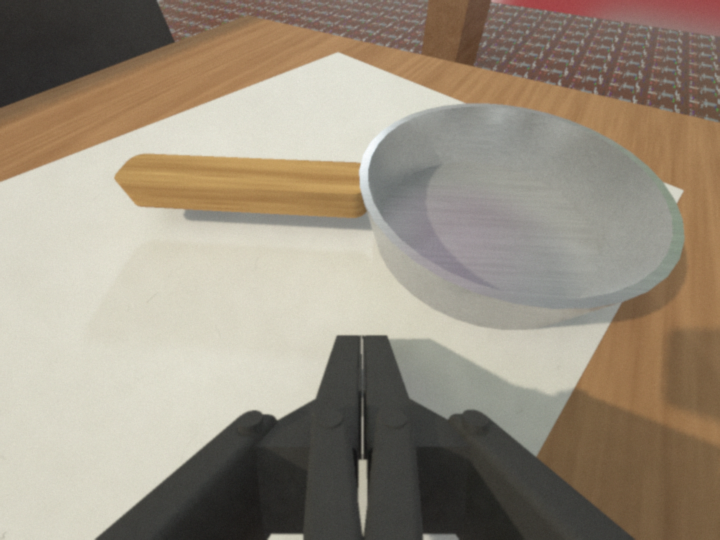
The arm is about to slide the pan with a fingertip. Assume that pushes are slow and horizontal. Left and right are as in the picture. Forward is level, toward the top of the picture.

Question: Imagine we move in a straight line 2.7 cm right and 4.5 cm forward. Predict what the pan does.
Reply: It slides along with almost no turn.

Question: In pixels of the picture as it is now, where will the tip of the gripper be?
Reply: (424, 257)

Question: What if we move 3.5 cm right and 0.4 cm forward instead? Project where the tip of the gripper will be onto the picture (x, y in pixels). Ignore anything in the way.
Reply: (461, 350)
